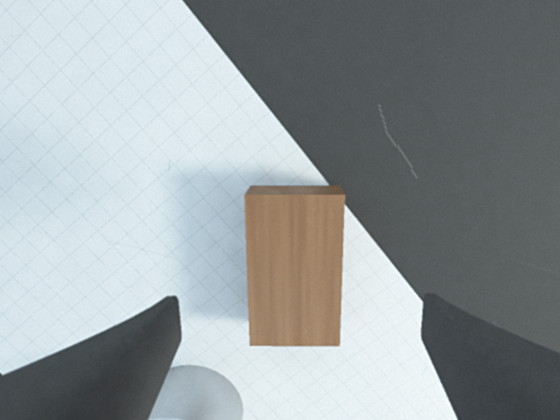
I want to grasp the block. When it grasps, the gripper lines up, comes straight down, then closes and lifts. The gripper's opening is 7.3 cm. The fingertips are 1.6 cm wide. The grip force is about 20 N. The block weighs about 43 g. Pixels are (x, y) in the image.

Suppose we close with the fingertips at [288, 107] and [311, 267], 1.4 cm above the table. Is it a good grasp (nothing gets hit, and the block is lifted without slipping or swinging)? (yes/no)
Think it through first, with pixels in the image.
Way in: a finger hits the block at [298, 277].
Answer: no
